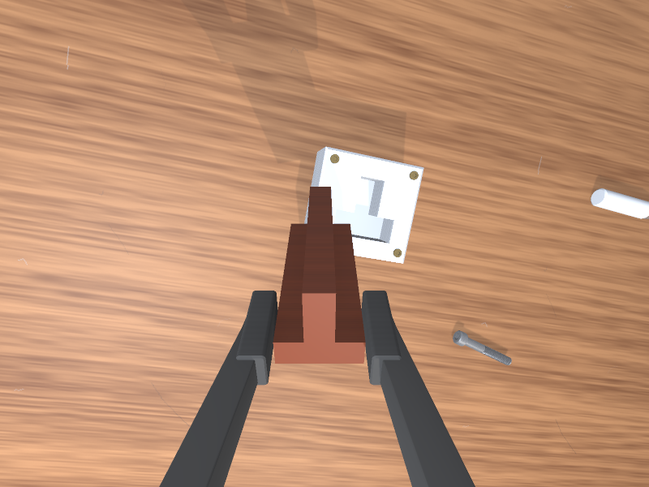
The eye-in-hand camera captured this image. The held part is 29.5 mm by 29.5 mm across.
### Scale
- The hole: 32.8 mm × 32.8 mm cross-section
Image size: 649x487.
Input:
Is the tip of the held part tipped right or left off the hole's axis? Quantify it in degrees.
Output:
8° right

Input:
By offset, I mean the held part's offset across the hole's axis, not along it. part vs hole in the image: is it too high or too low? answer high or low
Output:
low

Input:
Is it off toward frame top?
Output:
No

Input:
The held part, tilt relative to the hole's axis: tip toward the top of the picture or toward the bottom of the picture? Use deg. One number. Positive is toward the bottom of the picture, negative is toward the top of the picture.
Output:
-23

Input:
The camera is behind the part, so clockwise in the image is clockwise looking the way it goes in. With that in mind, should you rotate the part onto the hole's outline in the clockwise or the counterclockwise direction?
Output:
Rotate it in the clockwise direction.

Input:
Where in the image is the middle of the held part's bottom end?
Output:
(320, 214)

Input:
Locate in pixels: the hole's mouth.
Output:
(367, 208)

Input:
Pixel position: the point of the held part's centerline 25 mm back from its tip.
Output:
(320, 240)

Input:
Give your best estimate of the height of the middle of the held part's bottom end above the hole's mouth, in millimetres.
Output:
14

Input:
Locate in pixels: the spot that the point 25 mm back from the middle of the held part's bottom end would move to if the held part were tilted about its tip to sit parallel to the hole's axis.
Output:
(329, 218)

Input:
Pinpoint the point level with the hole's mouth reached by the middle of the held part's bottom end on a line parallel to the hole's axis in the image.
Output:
(316, 212)
